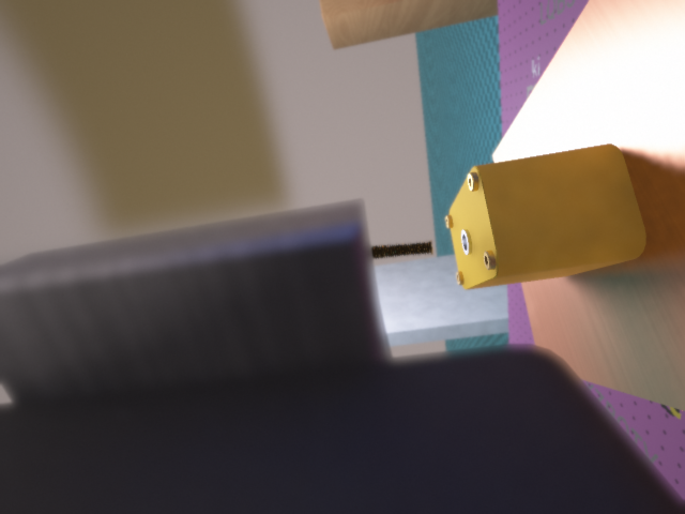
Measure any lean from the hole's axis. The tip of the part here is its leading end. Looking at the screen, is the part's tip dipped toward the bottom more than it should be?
Yes
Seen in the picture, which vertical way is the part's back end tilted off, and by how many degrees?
Up, 4°
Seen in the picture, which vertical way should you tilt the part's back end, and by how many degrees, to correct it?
Down, 4°
